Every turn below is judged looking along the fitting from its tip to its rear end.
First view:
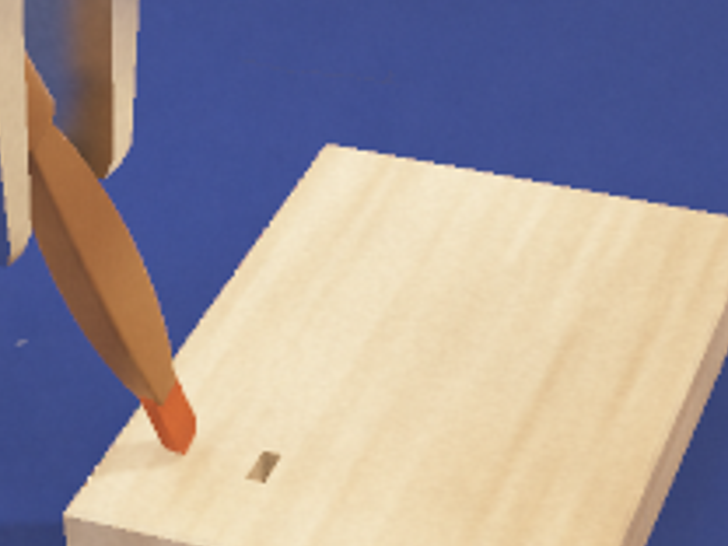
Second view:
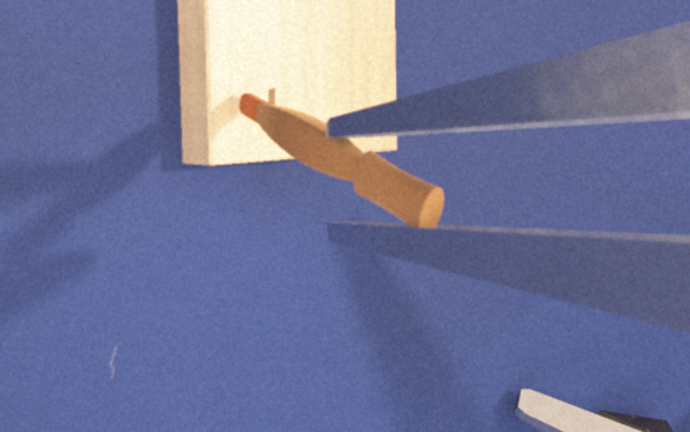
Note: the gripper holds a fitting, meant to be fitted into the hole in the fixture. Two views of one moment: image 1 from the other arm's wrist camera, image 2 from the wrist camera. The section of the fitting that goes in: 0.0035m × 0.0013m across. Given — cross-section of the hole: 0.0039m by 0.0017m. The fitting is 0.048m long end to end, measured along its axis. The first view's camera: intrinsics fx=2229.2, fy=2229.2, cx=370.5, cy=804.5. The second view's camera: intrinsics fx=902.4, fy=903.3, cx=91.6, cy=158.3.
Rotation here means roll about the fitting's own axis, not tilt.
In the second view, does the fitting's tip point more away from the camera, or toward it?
away
